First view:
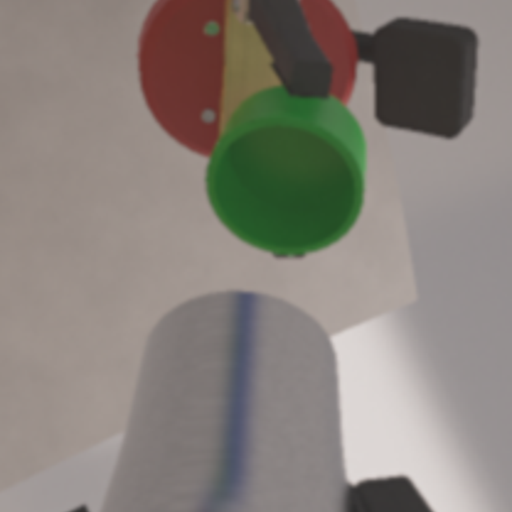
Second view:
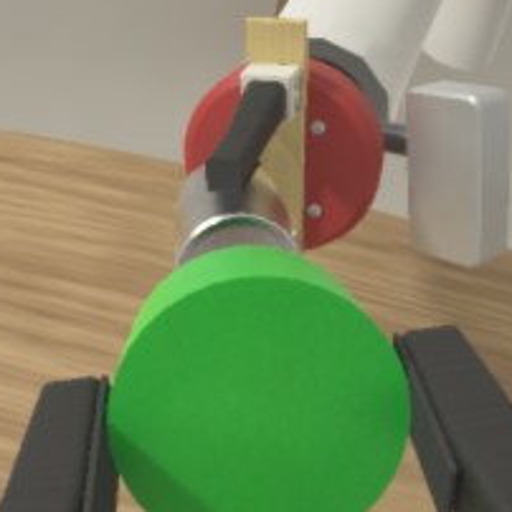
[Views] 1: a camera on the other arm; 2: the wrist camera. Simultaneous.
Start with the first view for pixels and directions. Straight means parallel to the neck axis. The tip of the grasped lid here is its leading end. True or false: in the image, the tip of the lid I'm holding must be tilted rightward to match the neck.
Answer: True
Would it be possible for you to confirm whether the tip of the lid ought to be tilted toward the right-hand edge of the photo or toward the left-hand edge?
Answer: It ought to be tilted toward the right-hand edge.
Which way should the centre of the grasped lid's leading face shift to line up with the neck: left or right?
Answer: Left
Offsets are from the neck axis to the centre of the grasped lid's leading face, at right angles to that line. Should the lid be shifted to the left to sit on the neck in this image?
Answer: Yes
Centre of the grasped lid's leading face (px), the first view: (283, 189)
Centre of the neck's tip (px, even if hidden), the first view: (240, 367)
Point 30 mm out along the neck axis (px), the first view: (247, 269)
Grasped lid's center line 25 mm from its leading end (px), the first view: (294, 150)
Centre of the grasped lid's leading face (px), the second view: (250, 366)
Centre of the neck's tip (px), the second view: (240, 277)
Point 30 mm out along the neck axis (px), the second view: (247, 320)
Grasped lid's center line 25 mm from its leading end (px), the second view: (260, 427)
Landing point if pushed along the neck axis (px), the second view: (232, 249)
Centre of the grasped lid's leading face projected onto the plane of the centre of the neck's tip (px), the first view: (284, 375)
